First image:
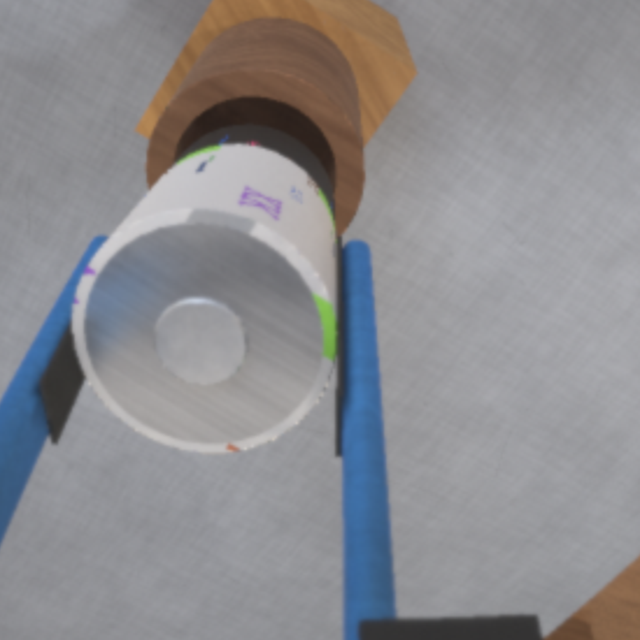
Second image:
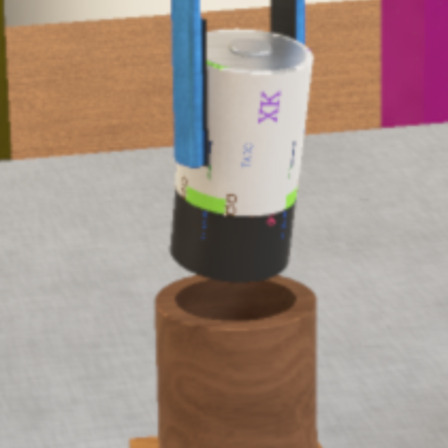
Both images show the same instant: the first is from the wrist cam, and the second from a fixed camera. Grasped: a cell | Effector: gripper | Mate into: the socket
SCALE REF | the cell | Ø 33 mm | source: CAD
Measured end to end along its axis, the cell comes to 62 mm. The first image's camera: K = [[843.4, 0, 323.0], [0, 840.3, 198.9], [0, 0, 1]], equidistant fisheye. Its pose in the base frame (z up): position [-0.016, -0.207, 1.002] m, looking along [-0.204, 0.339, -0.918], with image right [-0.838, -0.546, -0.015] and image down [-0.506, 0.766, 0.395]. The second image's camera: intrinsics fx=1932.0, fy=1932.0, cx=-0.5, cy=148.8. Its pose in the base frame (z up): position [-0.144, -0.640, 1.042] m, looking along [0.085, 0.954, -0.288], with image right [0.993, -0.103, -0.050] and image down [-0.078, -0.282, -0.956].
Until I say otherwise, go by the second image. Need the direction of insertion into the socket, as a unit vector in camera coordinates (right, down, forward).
[0.05, 0.96, 0.29]
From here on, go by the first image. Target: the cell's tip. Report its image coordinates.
(248, 209)
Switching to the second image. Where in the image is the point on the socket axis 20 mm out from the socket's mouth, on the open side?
(234, 230)
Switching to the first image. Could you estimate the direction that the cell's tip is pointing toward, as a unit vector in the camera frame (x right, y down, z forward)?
[0.01, -0.25, 0.97]
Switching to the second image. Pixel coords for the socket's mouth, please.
(235, 298)
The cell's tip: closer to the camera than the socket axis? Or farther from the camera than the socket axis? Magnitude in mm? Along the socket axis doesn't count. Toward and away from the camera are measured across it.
farther, 1.5 mm
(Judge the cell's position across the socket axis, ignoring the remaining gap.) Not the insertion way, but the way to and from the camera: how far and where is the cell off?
1.5 mm too far from the camera
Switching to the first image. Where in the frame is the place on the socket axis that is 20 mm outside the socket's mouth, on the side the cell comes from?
(243, 216)
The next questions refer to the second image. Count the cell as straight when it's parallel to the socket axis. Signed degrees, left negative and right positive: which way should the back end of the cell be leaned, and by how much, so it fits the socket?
-6°
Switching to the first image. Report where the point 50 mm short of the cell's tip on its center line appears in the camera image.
(213, 306)
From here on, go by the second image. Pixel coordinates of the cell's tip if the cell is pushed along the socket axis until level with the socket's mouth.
(229, 296)
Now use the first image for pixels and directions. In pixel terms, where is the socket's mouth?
(254, 175)
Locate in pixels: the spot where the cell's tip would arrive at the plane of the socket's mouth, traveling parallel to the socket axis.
(254, 185)
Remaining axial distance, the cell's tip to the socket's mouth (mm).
12.2 mm
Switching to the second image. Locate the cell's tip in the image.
(229, 255)
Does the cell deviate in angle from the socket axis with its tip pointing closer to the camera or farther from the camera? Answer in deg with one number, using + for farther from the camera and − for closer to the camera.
6
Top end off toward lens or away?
toward
